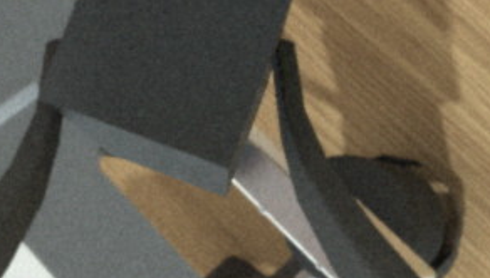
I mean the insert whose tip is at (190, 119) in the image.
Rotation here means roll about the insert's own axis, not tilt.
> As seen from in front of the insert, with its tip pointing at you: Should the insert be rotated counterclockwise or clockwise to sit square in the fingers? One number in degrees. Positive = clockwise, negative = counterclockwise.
21
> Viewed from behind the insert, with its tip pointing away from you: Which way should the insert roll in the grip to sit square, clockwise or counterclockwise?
counterclockwise
